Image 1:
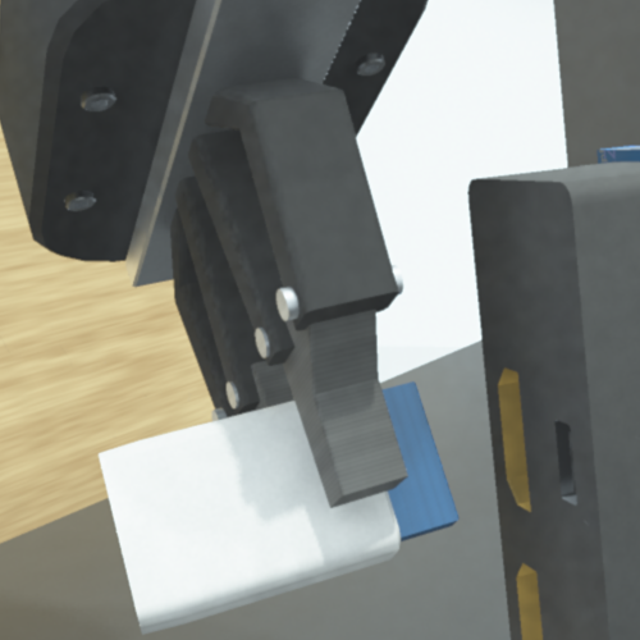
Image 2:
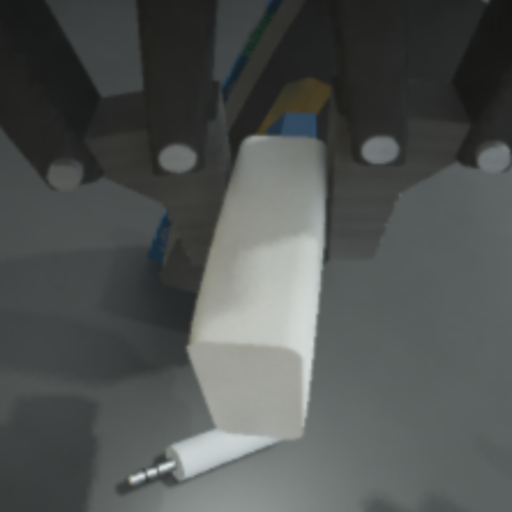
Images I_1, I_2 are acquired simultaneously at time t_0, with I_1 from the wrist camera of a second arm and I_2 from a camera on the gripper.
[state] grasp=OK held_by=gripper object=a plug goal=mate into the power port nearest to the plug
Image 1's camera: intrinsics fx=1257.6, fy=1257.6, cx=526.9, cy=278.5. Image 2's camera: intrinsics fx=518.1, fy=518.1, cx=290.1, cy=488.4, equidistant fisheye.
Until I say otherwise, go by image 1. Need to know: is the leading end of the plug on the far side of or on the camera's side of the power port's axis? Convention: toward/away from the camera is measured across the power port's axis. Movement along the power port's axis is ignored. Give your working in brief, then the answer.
Image 1: tip at (432, 455), power port at (513, 437)
Image 2: tip at (292, 163), power port at (286, 123)
Let g be the gap along the axis, d the offset away from image 1's camera, and s the offset downward in image 1
s ≈ 0.0 mm
In image 1 it looks 13.2 mm out along the axis: 0.92 g + 0.39 d = 13.2
In image 2 it looks 1.2 mm across the axis (right is positive): -0.99 d - 0.17 s = 1.2
Solving: g = 14.9 mm, d = -1.2 mm
Answer: camera's side
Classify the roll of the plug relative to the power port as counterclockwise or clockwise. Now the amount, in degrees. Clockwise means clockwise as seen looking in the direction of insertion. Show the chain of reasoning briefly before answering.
Across its tip, its midline runs from (411, 388) to (454, 524)
Matched to the power port, that would run from (419, 386) to (445, 523)
So it's rolled about 28° counterclockwise
Answer: counterclockwise, 28°
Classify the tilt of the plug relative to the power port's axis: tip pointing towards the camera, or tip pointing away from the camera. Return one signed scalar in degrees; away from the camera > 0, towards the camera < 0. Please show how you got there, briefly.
If it were straight, the plug would be seen about 71° from end-on
It's seen about 76° from end-on
Its back end leans 76 - 71 = 5° away from the camera, so its tip points towards the camera
Answer: -5
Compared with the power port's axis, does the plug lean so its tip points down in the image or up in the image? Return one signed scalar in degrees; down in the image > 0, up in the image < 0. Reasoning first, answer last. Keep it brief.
Tip at (432, 455)
30 mm back along its center line: (247, 508)
If it were straight, that would be at (247, 495)
The difference has a component of 12.5 px down in the image
At about 6.66 px/mm, that's 12.5 / 6.66 = 1.9 mm
Its back end leans asin(1.9 / 30) = 4° that way, so its tip points up in the image
Answer: -4
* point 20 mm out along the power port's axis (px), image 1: (400, 462)
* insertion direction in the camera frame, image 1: [0.90, -0.14, 0.42]
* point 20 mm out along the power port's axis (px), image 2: (285, 178)
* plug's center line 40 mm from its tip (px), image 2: (261, 340)
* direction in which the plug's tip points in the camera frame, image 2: [0.11, -0.95, 0.29]
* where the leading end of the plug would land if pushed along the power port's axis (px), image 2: (292, 124)
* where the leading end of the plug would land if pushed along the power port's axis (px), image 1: (516, 437)
